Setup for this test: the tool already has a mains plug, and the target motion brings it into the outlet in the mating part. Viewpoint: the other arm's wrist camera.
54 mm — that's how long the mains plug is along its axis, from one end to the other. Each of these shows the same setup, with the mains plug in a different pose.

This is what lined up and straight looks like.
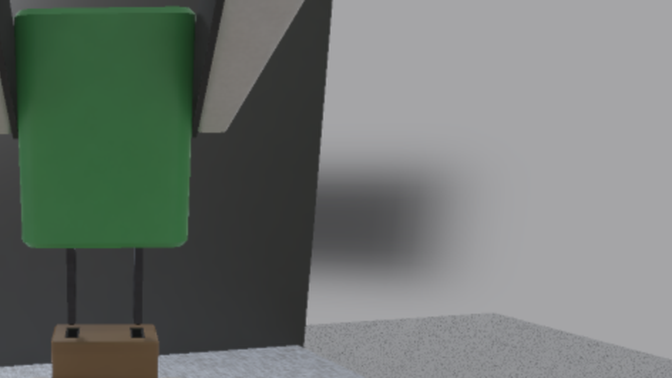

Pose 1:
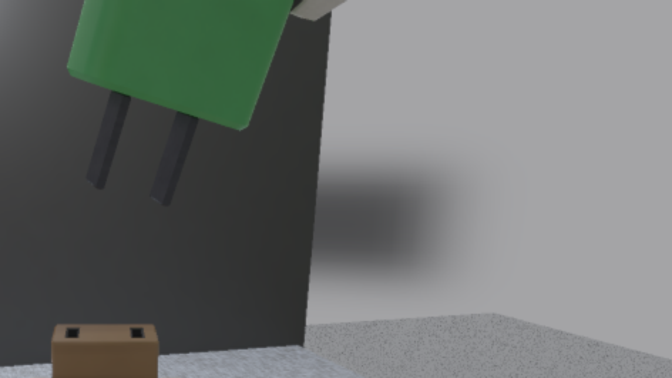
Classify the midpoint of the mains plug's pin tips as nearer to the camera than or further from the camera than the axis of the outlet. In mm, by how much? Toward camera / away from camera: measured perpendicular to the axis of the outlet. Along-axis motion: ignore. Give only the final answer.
nearer, 6.4 mm

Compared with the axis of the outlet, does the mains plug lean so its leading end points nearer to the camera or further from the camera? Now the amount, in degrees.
further, 3°

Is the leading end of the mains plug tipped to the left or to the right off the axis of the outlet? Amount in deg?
left, 17°

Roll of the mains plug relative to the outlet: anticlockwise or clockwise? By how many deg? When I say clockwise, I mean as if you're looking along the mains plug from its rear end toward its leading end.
anticlockwise, 19°

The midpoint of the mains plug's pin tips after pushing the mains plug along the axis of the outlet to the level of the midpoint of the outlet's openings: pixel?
(125, 342)

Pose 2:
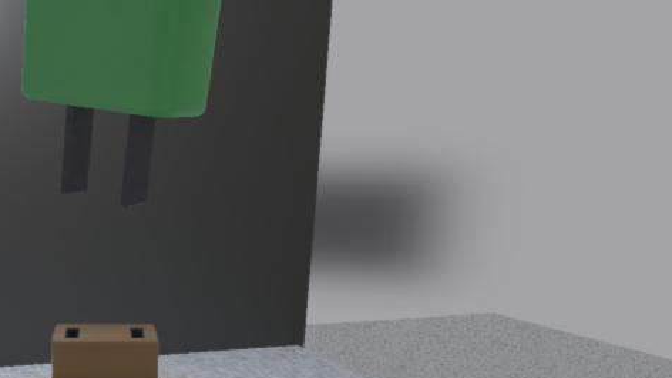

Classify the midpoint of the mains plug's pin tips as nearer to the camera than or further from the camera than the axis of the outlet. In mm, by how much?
nearer, 4.2 mm

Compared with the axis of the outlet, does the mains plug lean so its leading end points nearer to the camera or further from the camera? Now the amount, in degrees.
further, 5°

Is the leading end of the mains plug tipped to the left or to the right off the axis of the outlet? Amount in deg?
left, 5°

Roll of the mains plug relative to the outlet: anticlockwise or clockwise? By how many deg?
clockwise, 33°

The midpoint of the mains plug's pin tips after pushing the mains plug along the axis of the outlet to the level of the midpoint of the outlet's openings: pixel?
(103, 338)

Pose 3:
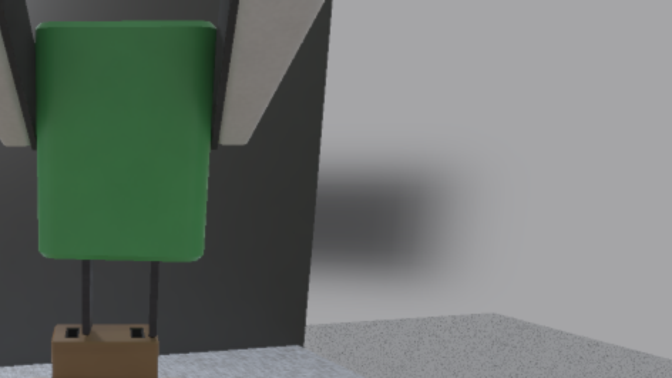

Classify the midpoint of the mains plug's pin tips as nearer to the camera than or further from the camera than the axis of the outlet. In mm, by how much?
nearer, 0.8 mm

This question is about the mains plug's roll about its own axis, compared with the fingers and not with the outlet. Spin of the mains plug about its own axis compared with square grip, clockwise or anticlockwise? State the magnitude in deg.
0°

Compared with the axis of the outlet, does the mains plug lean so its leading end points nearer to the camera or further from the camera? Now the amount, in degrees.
0°

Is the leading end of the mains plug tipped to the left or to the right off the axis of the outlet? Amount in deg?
left, 1°

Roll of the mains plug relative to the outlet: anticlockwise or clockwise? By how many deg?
clockwise, 4°

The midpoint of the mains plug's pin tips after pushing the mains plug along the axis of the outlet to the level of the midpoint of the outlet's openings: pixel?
(119, 333)

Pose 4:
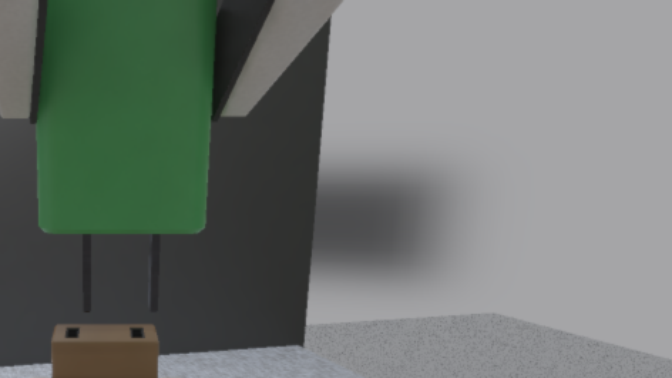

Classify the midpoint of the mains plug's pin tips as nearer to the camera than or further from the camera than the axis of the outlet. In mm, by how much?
nearer, 0.1 mm

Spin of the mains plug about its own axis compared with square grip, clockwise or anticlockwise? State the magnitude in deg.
clockwise, 10°

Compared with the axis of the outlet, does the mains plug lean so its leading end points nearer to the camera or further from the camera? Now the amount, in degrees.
0°

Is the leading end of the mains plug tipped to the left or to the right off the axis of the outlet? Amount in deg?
0°

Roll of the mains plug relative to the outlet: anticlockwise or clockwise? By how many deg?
0°

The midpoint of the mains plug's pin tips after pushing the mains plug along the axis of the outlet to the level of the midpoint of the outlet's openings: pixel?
(119, 332)

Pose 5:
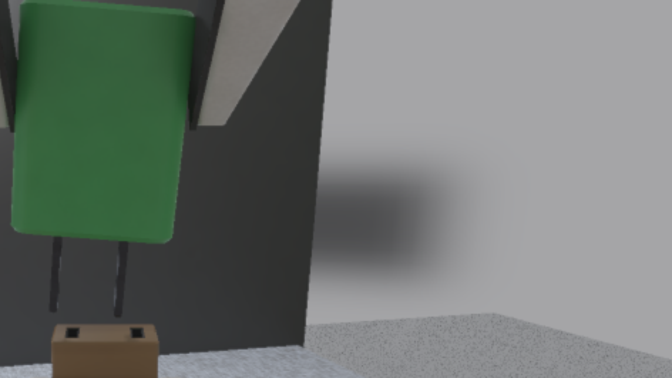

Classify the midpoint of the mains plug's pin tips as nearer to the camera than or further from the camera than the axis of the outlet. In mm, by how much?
further, 2.9 mm

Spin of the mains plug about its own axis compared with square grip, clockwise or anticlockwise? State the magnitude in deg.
0°

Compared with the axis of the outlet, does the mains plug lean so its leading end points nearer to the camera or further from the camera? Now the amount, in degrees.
0°

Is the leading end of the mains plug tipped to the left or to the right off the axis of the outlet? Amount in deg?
left, 5°

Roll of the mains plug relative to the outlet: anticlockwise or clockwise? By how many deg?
anticlockwise, 1°

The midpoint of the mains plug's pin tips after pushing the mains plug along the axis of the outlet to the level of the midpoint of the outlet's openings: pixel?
(85, 328)
